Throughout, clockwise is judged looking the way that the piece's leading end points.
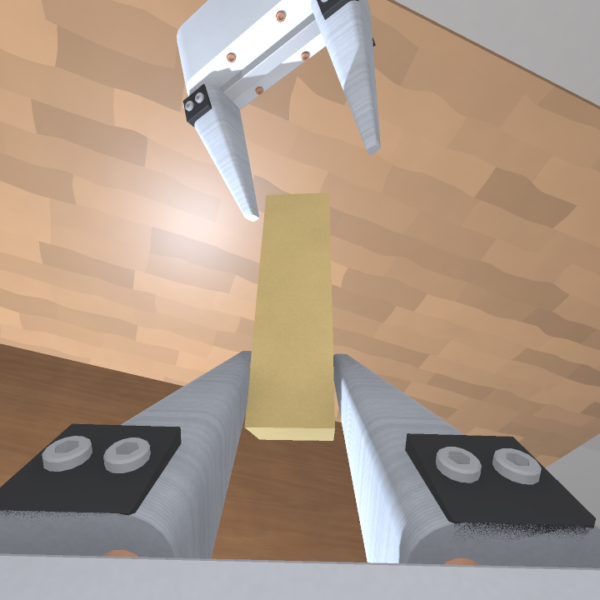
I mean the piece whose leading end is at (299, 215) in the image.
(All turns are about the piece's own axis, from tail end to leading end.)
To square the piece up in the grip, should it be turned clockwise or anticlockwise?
Clockwise

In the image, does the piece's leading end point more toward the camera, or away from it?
Away

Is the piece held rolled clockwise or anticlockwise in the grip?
Anticlockwise
